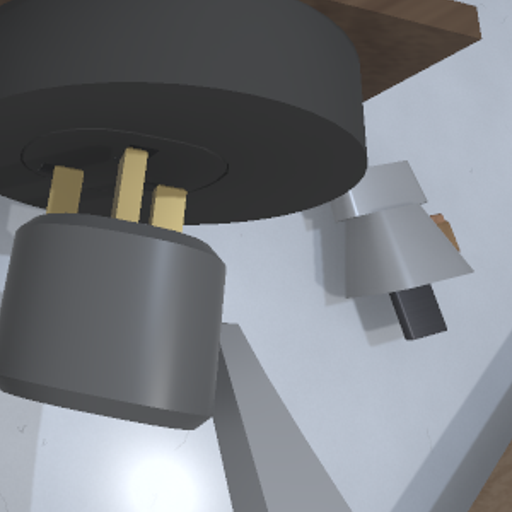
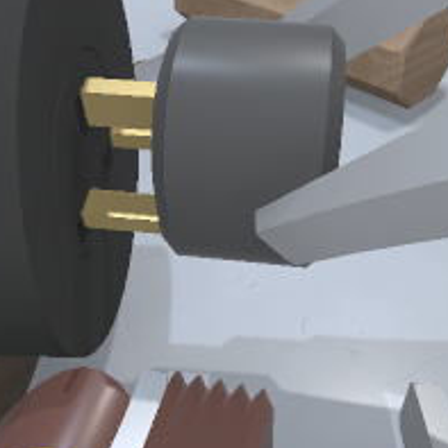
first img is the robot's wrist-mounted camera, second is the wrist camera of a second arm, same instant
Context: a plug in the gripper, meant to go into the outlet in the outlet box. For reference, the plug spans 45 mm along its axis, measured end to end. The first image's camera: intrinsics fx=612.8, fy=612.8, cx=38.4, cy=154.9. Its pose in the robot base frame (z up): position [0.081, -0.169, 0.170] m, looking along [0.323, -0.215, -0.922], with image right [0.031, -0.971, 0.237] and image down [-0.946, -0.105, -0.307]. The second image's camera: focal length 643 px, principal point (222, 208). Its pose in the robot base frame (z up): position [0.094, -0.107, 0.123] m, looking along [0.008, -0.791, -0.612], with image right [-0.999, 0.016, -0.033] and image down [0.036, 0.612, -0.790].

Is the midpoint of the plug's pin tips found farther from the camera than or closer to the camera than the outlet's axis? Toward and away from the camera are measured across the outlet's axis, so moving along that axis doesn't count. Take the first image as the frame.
Closer
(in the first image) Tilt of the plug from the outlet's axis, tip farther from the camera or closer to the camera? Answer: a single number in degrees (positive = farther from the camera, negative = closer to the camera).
-1
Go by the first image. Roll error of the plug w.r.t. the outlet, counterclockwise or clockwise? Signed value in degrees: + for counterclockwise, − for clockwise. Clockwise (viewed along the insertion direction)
12
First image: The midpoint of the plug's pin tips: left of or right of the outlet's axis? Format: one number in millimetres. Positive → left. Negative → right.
-1.1
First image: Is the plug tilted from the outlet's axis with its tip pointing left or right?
Right
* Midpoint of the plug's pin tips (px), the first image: (126, 166)
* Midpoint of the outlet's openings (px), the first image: (121, 166)
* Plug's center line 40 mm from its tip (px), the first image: (96, 374)
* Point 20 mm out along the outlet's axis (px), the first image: (115, 261)
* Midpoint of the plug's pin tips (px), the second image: (92, 132)
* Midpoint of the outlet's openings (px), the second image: (89, 151)
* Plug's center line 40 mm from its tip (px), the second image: (303, 149)
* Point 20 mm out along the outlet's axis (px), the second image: (190, 151)
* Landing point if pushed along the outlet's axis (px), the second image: (84, 132)
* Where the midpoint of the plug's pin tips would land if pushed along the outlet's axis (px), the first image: (127, 159)
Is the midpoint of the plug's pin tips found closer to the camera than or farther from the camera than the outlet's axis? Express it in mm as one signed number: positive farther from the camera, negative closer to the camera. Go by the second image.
-3.1
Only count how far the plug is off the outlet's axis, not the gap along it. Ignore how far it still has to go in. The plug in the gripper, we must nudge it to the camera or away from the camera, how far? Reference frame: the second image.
Away from the camera, 3.1 mm.
